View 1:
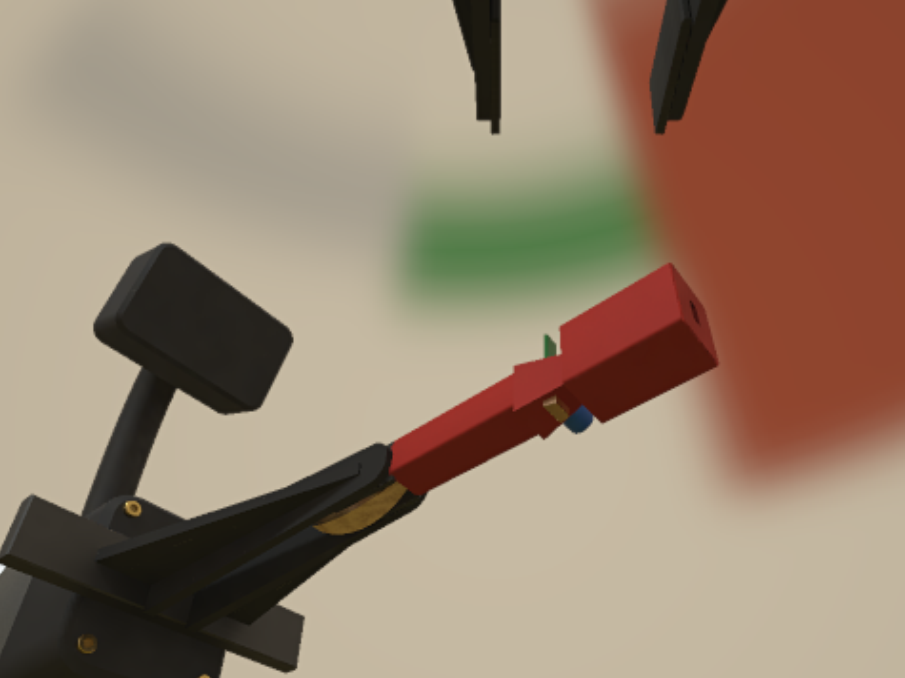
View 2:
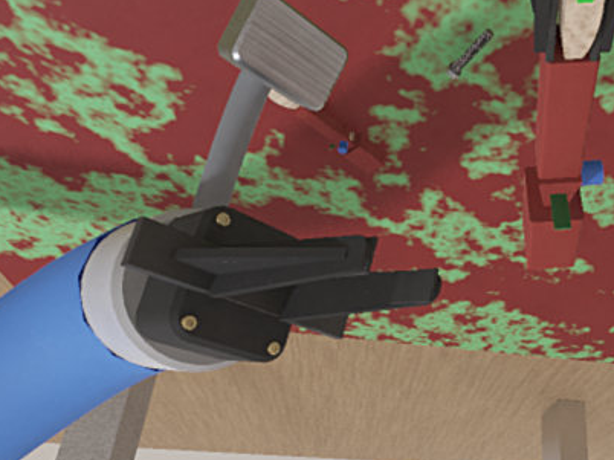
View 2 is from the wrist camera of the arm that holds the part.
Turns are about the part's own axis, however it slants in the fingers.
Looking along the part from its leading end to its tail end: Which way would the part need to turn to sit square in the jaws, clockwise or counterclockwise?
Counterclockwise
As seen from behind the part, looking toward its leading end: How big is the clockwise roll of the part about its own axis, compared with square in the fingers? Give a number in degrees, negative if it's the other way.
-4
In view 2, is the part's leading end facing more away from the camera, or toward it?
Away
